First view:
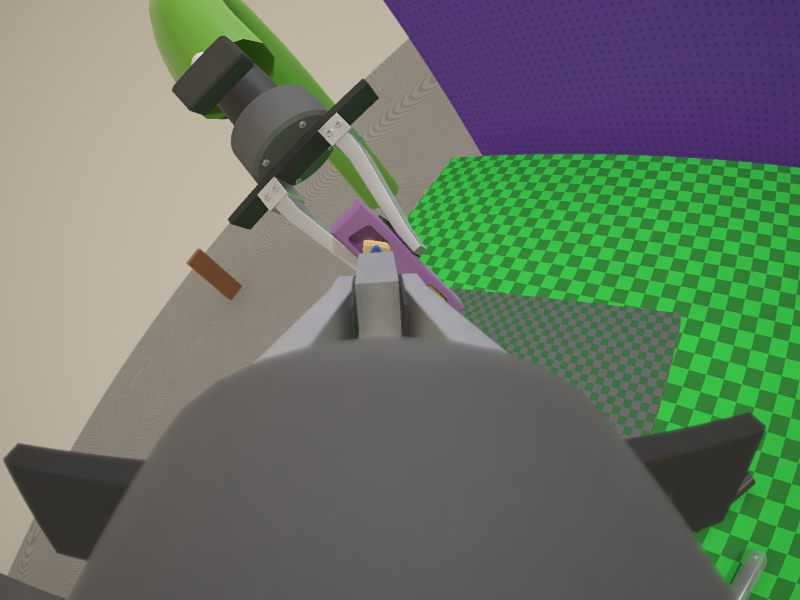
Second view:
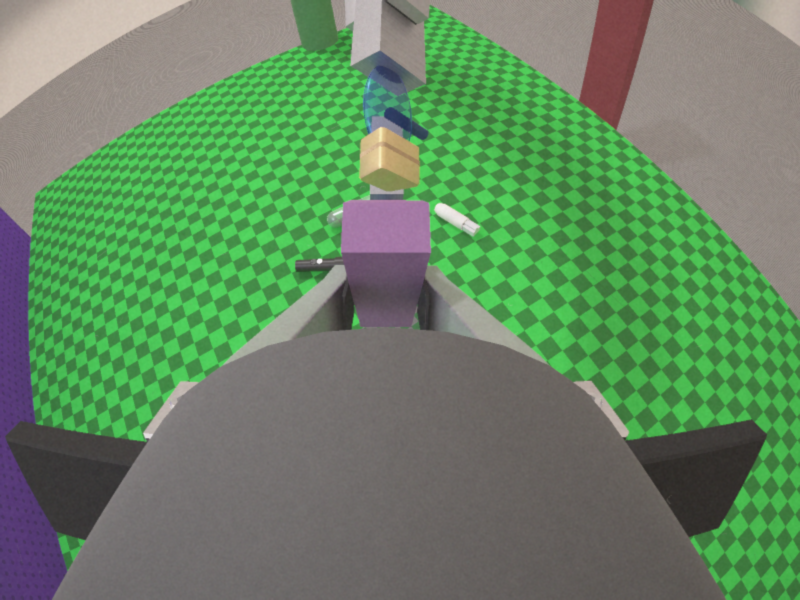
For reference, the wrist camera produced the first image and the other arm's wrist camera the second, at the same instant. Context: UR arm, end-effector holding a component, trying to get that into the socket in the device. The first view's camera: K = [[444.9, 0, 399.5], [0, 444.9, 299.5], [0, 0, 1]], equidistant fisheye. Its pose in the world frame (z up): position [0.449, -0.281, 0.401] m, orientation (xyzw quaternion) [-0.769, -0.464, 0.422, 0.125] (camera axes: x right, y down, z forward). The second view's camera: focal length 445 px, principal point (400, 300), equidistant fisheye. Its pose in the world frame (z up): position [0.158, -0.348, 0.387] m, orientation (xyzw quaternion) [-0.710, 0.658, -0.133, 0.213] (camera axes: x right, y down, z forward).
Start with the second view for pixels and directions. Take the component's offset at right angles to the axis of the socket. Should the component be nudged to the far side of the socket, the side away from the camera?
No

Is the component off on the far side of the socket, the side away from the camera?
Yes

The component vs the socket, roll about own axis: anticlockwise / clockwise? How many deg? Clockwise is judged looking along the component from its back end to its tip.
clockwise, 41 deg

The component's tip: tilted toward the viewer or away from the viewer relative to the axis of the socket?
away
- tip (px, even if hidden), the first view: (377, 257)
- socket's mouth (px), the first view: (370, 243)
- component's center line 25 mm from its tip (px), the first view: (377, 271)
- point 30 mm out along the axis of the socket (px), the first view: (375, 261)
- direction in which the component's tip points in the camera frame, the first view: [-0.06, -0.33, 0.94]
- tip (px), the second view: (387, 181)
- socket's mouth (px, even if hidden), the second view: (386, 228)
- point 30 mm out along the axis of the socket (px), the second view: (387, 148)
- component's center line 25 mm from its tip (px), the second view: (388, 117)
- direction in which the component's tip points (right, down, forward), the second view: [0.00, 0.99, -0.14]
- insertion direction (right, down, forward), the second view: [0.01, 0.96, -0.27]
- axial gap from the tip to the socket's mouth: 18.4 mm
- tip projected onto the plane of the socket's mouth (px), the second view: (387, 231)
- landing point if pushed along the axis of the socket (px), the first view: (373, 247)

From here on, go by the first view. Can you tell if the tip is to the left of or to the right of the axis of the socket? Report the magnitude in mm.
right, 1.1 mm

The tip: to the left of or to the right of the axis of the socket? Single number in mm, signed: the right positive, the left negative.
1.1
